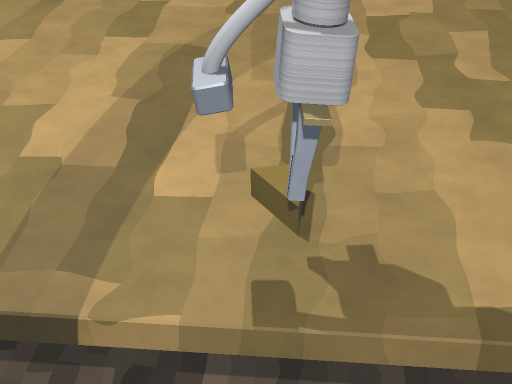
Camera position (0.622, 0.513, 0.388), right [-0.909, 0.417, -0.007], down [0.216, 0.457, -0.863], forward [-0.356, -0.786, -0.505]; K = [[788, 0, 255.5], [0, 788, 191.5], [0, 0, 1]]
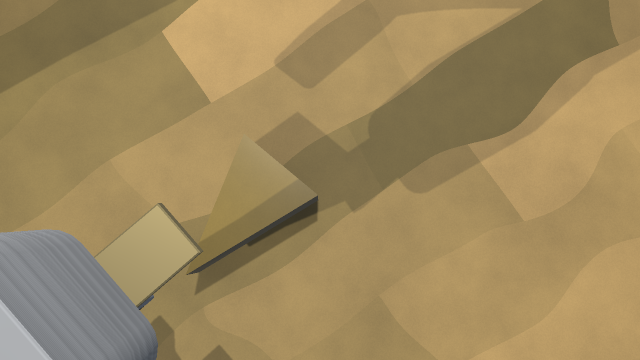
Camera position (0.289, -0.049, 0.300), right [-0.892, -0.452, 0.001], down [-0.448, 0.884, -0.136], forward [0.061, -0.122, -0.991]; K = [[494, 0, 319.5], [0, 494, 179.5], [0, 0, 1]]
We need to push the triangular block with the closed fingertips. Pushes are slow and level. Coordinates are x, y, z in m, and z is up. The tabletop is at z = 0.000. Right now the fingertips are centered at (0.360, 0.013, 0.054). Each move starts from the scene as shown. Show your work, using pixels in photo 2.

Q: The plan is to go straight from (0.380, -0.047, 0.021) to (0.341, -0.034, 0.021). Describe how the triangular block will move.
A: Center of mass: (253, 202)
Path: (175, 178) to (225, 231)
Looking along the push, its line passes 0.022 m right of the center of mass.
Pushing on the right turns it counterclockwise.
Answer: It slides, and turns counterclockwise by about 30° (seen from above).

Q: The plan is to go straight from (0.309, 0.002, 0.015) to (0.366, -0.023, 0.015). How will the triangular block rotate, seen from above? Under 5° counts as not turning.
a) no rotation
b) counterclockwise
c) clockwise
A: Center of mass: (253, 202)
Path: (247, 314) to (180, 228)
Looking along the push, its line passes 0.042 m left of the center of mass.
Pushing on the left turns it clockwise.
Answer: c

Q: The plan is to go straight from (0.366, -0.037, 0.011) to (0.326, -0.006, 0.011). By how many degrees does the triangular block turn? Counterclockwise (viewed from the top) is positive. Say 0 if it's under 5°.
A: Center of mass: (253, 202)
Path: (193, 206) to (228, 287)
Looking along the push, its line passes 0.033 m right of the center of mass.
Pushing on the right turns it counterclockwise.
Answer: 34

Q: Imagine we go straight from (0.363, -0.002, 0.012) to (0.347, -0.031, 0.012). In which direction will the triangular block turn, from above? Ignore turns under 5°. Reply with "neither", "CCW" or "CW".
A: Center of mass: (253, 202)
Path: (169, 263) to (216, 230)
Looking along the push, its line passes 0.001 m right of the center of mass.
The fingertip meets that side 56° from head-on, so it slides along it, and the force ends up right of the center of mass.
That turns it counterclockwise.
Answer: CCW

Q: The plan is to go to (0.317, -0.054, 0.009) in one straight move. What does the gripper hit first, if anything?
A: Path of the gripper's tip: (132, 297) to (280, 219)
Height above the table: 0.054 m to 0.009 m
After 0.049 m, a finger hits the triangular block at (234, 245).
Answer: The triangular block

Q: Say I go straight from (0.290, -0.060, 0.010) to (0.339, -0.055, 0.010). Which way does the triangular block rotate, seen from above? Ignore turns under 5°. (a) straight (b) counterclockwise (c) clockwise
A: Center of mass: (253, 202)
Path: (327, 230) to (248, 200)
Looking along the push, its line passes 0.001 m right of the center of mass.
The fingertip meets that side 38° from head-on, so it slides along it, and the force ends up right of the center of mass.
That turns it counterclockwise.
Answer: b

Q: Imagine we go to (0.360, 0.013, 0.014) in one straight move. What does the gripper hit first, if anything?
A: Path of the gripper's tip: (132, 297) to (159, 290)
Height above the table: 0.054 m to 0.014 m
Nothing is in the way.
Answer: Nothing
